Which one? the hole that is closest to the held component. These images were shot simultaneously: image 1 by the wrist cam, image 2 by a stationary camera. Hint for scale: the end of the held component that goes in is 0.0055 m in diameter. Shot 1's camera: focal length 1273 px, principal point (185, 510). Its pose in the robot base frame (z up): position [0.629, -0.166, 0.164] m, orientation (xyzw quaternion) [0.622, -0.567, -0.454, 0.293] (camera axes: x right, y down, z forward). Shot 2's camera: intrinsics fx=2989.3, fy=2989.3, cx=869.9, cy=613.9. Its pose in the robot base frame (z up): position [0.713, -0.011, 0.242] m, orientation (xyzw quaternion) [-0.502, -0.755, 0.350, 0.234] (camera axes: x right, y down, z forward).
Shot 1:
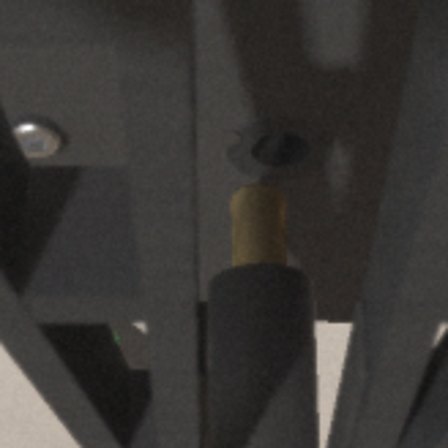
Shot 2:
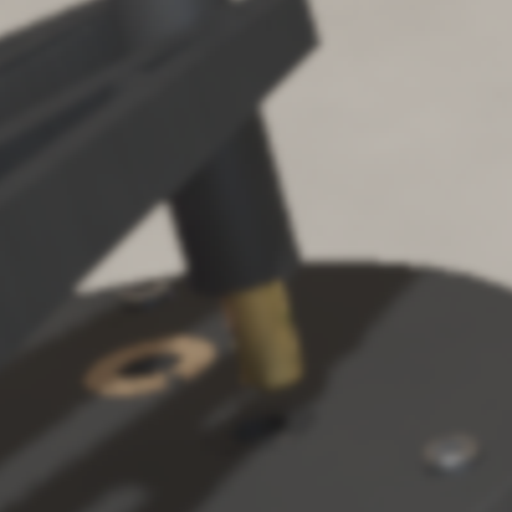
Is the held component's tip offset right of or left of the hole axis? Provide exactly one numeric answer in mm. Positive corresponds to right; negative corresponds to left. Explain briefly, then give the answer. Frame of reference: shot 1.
Tip at (258, 193), hole at (280, 150)
Gap along the axis ≈ 4.2 mm
Pushed straight in, it lands at (257, 158)
Its miss has a component of 23.1 px left
Scale that way ≈ 9.86 px/mm
Offset = 23.1 / 9.86 = 2.3 mm
=> -2.3
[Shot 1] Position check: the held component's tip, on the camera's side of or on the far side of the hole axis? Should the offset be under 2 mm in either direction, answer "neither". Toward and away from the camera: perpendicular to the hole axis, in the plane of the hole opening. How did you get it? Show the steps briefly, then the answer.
Shot 1: tip at (258, 193), hole at (280, 150)
Shot 2: tip at (276, 382), hole at (259, 428)
Let g be the gap along the axis, d the offset away from shot 1's camera, and s the offset to the right in shot 1
s ≈ -2.3 mm
In shot 1 it looks 4.1 mm out along the axis: 0.82 g + 0.57 d + 0.01 s = 4.1
In shot 2 it looks 2.6 mm across the axis (right is positive): 0.64 d - 0.77 s = 2.6
Solving: g = 4.1 mm, d = 1.3 mm
=> neither
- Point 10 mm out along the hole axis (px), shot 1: (282, 236)
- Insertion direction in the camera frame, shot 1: [0.00, -0.95, 0.32]
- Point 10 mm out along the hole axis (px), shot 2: (231, 330)
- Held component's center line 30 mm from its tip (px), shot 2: (190, 72)
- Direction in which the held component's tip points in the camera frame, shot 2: [0.16, 0.87, 0.47]
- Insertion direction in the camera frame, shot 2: [0.16, 0.87, 0.47]
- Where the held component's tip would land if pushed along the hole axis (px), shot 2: (287, 423)
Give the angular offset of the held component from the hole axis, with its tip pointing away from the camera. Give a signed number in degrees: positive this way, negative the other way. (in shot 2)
0
